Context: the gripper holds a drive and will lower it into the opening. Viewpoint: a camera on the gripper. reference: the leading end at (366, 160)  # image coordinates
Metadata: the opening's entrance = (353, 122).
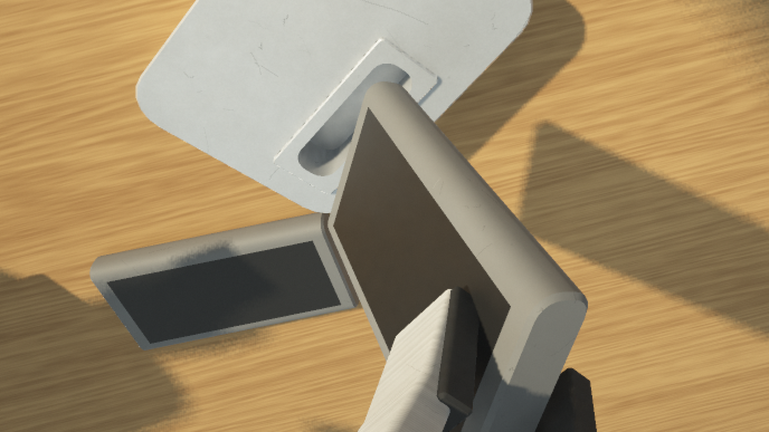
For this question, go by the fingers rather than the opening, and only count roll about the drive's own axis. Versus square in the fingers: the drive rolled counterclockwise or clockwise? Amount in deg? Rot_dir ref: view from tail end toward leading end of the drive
Counterclockwise, 25°
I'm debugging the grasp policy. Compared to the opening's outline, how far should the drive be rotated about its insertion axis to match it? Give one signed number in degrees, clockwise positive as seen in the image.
20°
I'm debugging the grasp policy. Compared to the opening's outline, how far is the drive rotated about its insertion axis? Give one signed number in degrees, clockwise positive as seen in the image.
-20°
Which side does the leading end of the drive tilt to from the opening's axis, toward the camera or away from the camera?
Away
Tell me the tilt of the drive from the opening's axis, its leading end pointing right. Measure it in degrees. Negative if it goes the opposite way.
-20
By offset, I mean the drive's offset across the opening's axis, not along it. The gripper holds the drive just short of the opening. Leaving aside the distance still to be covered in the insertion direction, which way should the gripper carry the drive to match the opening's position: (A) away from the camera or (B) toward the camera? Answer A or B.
A
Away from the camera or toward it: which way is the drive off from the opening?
toward
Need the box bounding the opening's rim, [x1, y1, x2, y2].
[297, 64, 412, 175]
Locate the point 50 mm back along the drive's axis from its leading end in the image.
(438, 279)
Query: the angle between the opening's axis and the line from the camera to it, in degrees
32°
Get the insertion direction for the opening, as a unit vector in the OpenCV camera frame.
[-0.11, -0.51, 0.85]
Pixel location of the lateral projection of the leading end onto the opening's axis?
(342, 178)
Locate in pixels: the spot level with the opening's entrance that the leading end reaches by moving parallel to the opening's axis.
(374, 105)
